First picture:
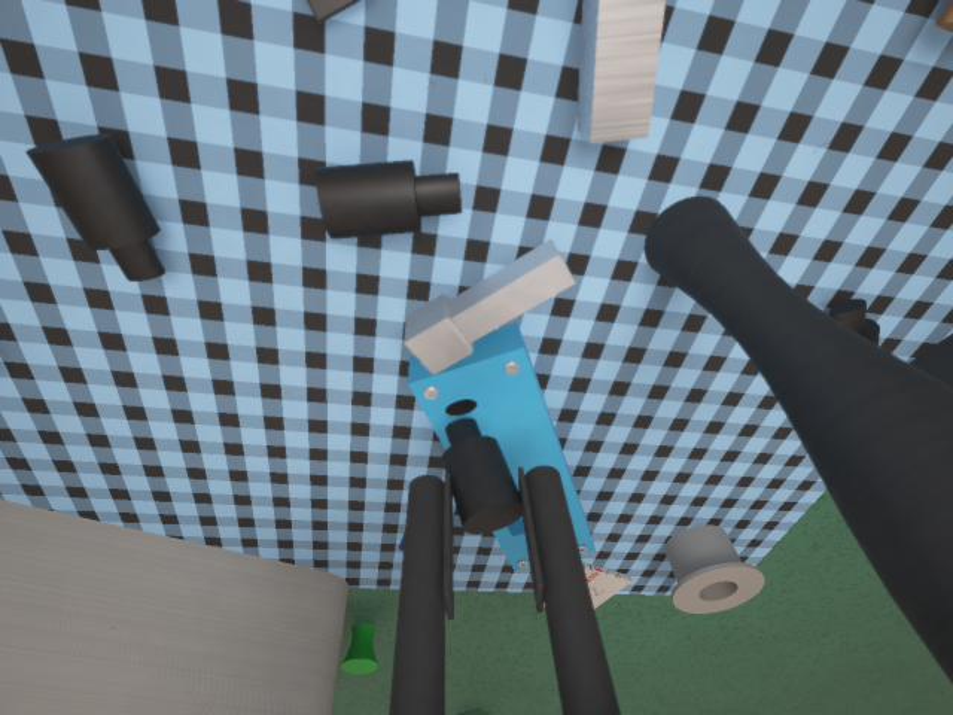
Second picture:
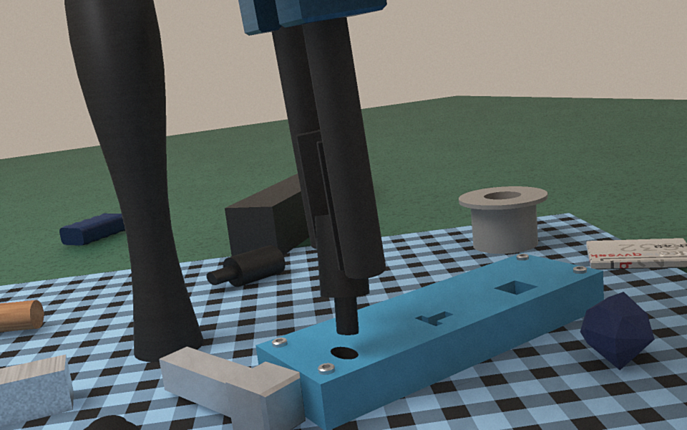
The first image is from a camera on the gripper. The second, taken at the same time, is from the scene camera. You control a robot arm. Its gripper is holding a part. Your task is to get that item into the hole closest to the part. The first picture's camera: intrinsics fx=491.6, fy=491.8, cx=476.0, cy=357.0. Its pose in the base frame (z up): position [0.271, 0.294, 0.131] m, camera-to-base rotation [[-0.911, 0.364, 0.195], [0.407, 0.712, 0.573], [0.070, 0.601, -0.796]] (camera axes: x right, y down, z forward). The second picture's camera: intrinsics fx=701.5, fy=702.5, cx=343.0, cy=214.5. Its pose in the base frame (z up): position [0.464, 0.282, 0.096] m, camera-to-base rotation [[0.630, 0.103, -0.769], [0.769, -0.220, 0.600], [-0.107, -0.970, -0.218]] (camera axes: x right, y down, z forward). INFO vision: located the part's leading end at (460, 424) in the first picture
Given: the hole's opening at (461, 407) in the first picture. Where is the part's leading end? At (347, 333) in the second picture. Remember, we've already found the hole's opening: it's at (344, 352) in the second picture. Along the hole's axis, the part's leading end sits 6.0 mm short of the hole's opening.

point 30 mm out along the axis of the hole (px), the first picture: (466, 482)
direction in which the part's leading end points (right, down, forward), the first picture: [-0.29, -0.65, 0.70]
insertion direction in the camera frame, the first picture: [-0.07, -0.60, 0.80]
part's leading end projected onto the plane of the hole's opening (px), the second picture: (350, 352)
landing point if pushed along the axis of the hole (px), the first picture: (459, 411)

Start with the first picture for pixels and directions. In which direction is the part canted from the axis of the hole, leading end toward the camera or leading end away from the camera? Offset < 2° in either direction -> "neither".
toward

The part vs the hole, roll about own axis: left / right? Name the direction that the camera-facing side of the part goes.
right

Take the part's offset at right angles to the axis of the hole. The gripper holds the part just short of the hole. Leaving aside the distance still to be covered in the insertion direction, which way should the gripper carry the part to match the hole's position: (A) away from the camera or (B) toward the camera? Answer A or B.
B

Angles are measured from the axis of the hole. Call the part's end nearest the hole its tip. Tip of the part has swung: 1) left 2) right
1

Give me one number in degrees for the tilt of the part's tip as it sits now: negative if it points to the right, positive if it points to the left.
+12.9°
